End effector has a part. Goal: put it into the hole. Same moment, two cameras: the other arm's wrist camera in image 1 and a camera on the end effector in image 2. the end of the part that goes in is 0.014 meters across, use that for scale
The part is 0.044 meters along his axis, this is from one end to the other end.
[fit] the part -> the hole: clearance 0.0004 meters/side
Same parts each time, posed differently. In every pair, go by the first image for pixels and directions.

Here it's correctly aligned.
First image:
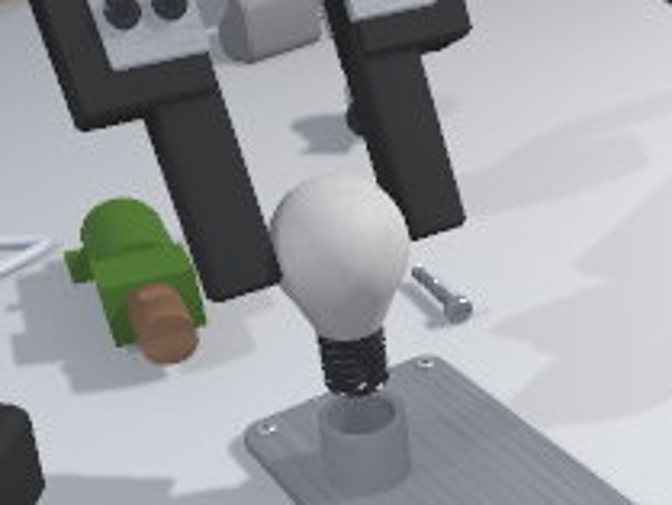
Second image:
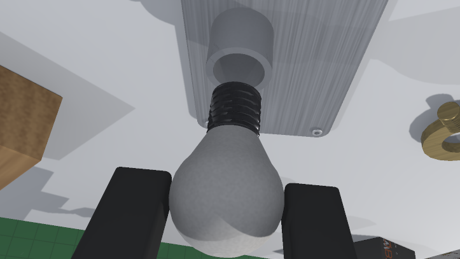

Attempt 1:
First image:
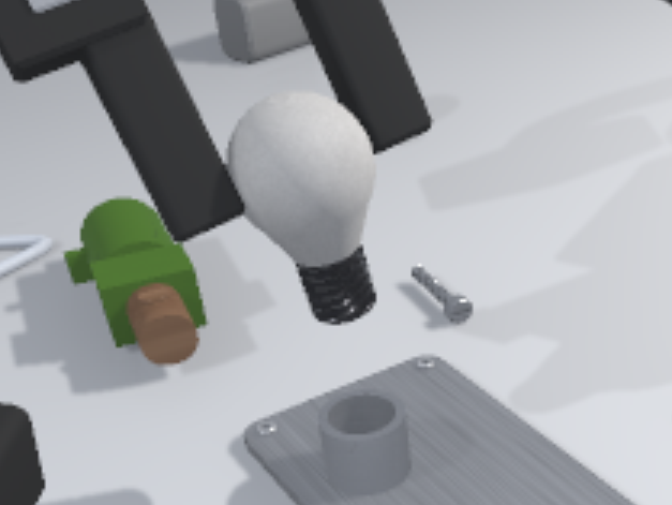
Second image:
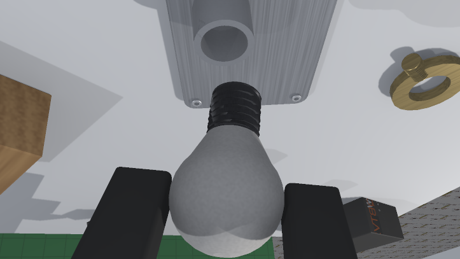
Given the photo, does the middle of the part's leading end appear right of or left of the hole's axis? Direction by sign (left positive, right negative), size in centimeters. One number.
0.0

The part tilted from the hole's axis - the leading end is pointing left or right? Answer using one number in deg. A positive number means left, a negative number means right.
-8

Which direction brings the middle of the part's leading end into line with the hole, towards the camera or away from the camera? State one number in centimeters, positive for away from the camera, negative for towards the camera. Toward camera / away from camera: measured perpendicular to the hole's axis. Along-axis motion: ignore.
-0.5
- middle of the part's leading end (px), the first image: (345, 306)
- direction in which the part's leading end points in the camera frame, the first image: [0.18, 0.72, 0.67]
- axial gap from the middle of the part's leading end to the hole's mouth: 2.4 cm

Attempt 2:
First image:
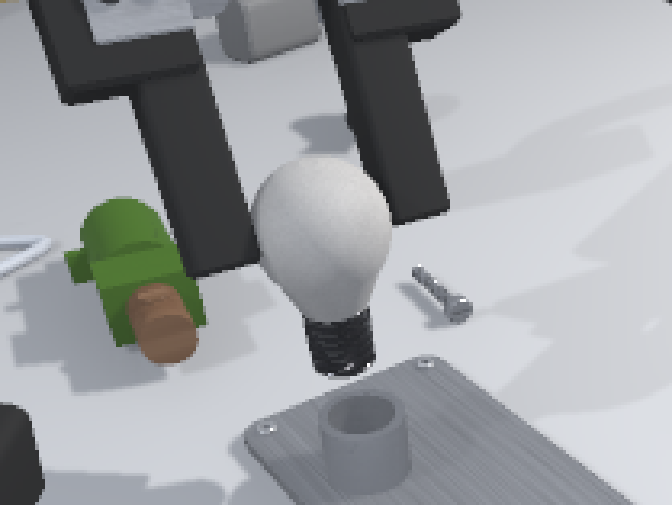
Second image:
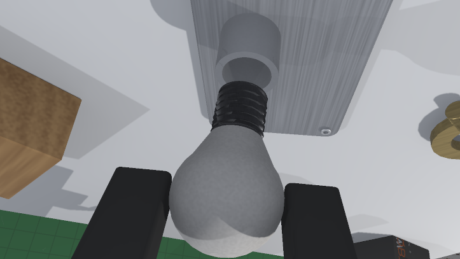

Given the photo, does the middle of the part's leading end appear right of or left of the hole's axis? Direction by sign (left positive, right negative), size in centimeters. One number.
0.2

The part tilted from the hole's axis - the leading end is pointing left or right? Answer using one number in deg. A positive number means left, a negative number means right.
-2

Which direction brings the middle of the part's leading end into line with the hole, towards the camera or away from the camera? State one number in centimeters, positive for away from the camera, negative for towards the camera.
-0.4
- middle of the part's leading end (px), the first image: (344, 361)
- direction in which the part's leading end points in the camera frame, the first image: [0.06, 0.77, 0.64]
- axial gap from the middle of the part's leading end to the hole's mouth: 1.1 cm
